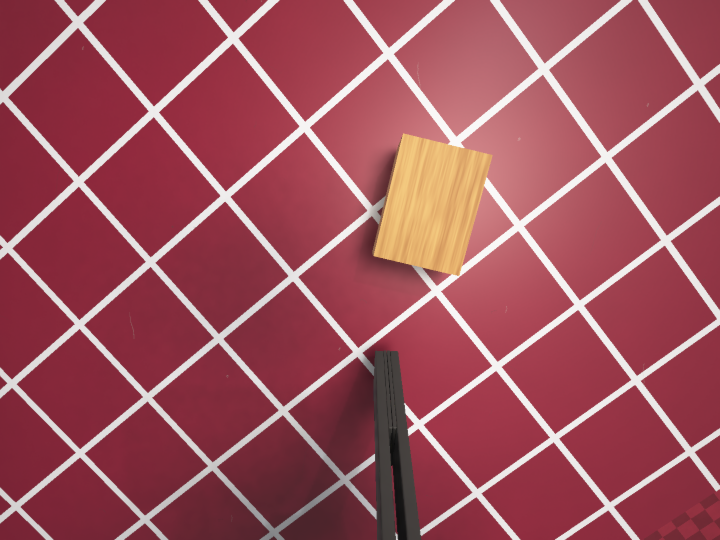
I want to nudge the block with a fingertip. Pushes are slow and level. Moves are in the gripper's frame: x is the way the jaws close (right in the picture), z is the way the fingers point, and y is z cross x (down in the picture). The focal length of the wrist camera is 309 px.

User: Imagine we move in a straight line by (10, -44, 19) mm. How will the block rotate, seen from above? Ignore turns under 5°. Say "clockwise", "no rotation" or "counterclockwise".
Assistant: no rotation

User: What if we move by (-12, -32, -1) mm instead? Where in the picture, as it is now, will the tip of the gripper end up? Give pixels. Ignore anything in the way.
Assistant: (356, 308)
